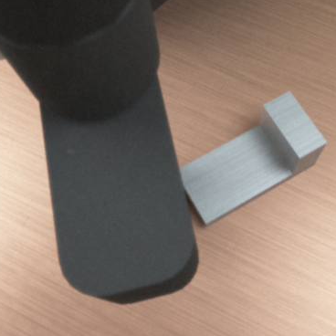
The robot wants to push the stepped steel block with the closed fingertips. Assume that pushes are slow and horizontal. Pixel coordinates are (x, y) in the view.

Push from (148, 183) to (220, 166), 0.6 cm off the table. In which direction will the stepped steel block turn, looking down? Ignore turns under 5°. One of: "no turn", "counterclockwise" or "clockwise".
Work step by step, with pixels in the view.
In the view, it goes mostly right.
The center of mass is at (262, 155).
The push's line passes through the center of mass.
Pushing right, through the center of mass, slides it with almost no turn.
Answer: no turn
